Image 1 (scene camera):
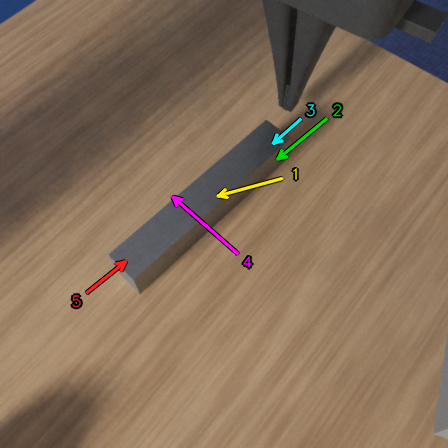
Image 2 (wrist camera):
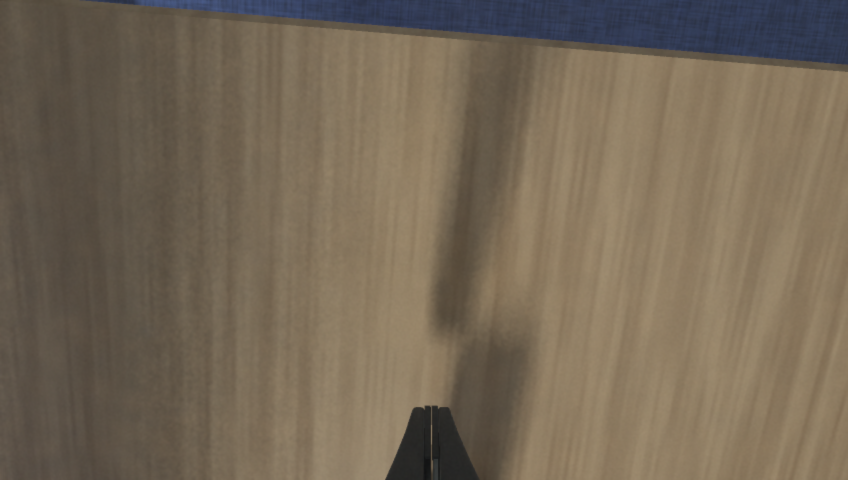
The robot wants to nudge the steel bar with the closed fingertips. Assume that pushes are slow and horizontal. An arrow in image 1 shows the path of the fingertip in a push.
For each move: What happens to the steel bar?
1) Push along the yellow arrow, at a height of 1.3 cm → It slides, and turns counterclockwise by about 10° (seen from above).
